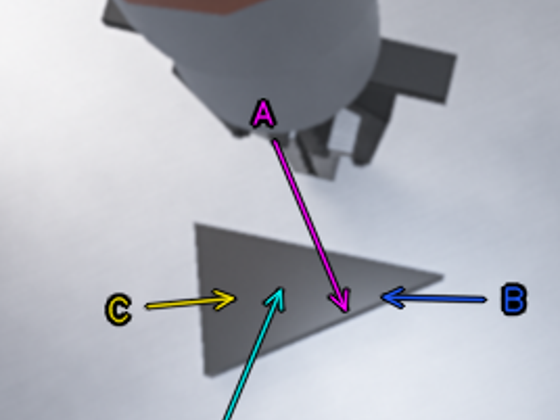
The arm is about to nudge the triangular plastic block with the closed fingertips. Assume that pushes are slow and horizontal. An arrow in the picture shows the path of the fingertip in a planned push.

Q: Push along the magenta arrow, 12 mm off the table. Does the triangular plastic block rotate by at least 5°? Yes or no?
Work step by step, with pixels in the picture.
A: The push goes from (274, 141) to (345, 309).
In the picture, it goes mostly down.
The center of mass is at (283, 293).
The push's line passes right of the center of mass.
Pushing down, right of the center of mass, turns it clockwise.
Answer: Yes
